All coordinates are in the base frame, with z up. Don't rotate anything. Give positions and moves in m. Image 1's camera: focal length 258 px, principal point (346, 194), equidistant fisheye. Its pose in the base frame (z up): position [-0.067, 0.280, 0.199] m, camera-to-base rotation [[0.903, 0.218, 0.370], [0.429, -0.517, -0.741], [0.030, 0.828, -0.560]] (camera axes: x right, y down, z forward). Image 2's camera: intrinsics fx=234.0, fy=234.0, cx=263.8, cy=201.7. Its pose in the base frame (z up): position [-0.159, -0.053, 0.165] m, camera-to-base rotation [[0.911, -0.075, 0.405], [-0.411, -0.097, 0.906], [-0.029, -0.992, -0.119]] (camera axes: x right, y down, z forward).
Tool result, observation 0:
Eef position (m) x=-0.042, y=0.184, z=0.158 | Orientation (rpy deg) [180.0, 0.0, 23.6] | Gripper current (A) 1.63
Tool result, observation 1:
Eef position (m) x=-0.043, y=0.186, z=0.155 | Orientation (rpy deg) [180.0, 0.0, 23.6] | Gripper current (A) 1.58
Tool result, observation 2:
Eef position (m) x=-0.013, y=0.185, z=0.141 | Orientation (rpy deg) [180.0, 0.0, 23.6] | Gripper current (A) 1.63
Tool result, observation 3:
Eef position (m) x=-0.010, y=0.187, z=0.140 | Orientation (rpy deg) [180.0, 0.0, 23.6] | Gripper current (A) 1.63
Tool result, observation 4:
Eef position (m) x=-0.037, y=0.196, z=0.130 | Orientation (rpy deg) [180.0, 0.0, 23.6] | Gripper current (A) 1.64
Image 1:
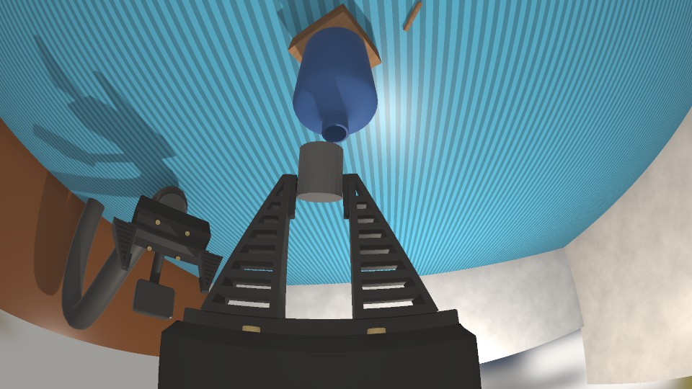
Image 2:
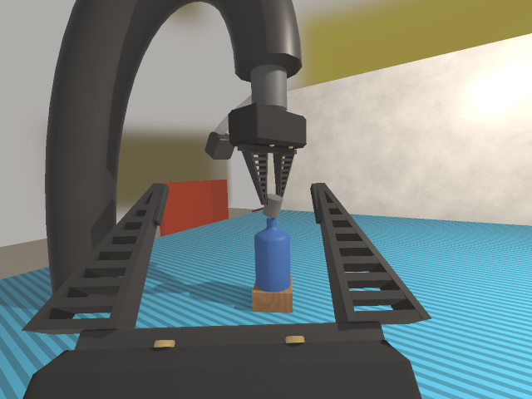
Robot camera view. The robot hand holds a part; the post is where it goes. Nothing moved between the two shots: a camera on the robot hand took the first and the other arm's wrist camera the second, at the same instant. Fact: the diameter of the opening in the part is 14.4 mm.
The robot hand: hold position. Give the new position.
x=-0.037, y=0.196, z=0.130

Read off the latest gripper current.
1.64 A

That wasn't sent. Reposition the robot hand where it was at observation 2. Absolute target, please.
x=-0.013, y=0.185, z=0.141
